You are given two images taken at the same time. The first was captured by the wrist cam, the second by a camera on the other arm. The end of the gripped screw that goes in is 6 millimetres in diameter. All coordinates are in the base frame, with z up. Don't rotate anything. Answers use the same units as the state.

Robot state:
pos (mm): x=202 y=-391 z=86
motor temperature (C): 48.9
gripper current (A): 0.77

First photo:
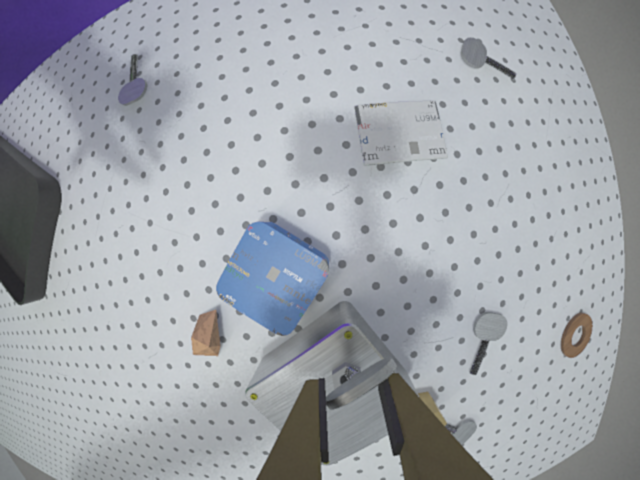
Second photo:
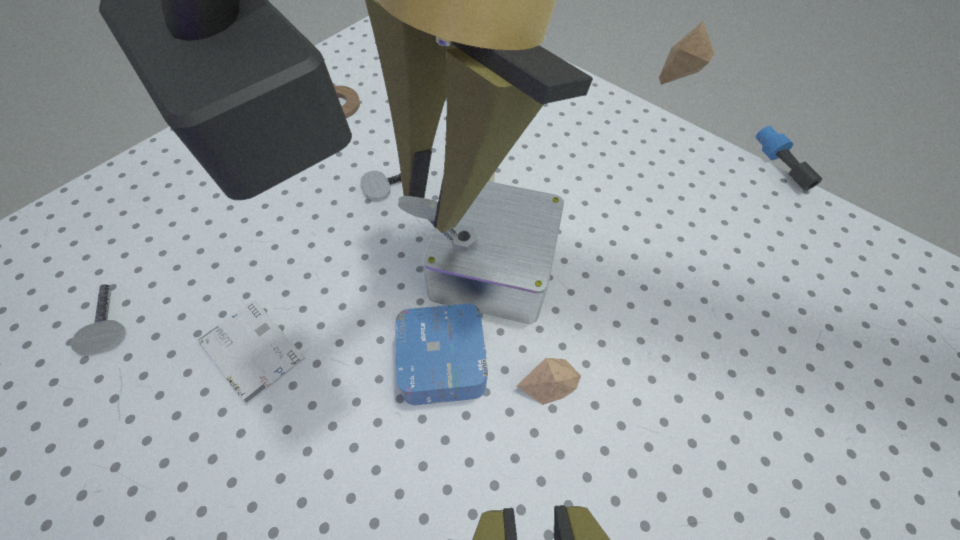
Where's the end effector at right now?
x=202 y=-391 z=86
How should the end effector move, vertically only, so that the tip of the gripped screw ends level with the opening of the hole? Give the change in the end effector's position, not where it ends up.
x=0 y=0 z=-5
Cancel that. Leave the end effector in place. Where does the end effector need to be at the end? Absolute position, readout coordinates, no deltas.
x=202 y=-391 z=86
